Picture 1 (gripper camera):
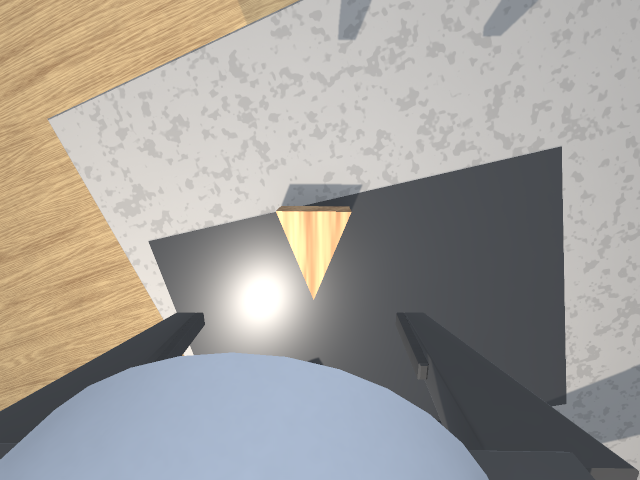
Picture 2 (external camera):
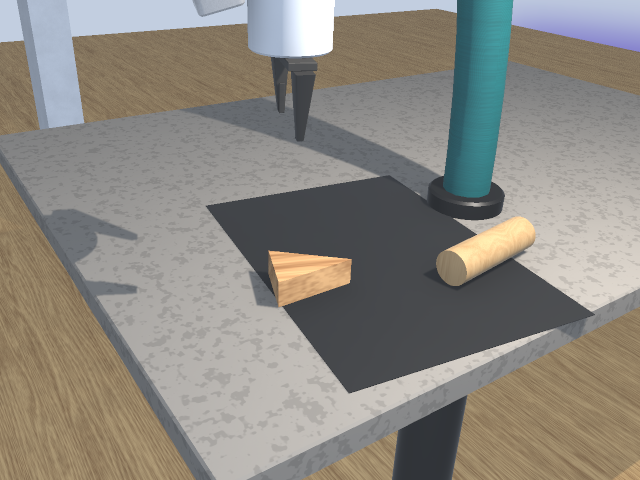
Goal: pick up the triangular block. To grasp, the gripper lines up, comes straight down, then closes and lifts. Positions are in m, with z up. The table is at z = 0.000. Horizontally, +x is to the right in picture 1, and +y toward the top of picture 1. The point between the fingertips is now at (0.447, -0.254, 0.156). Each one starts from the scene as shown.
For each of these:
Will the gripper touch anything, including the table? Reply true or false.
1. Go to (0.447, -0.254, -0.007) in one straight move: true
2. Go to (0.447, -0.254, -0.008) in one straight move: true
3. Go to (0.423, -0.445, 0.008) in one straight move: true
